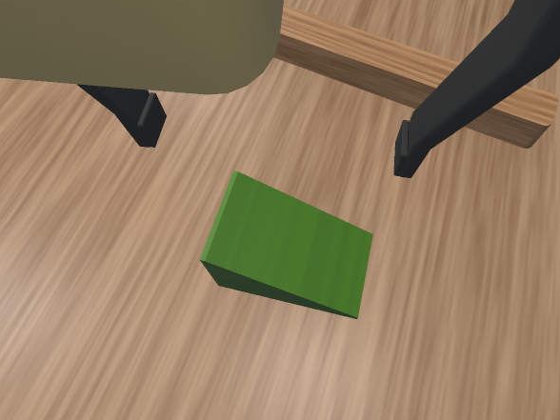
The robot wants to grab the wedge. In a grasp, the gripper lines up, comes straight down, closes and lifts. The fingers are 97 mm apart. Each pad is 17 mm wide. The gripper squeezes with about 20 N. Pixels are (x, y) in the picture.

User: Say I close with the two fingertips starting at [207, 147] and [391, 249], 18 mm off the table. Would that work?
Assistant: No
